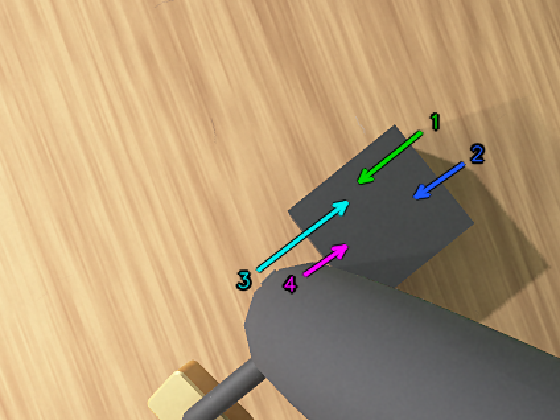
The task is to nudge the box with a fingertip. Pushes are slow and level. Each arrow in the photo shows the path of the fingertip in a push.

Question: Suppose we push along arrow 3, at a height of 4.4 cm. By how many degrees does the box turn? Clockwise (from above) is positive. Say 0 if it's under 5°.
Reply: 20
